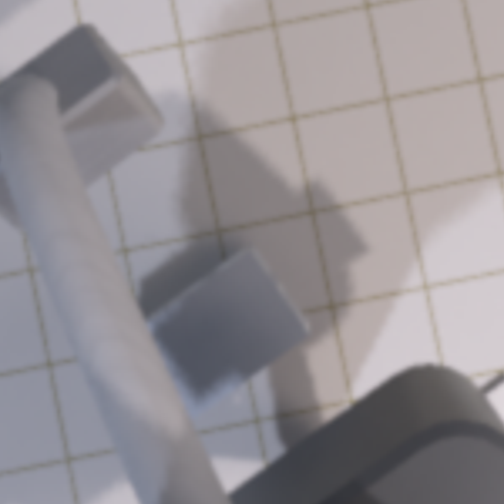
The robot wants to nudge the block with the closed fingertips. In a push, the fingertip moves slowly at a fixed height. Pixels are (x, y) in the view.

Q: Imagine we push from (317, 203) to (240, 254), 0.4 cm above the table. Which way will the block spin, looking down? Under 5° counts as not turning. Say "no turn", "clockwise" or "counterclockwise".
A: counterclockwise
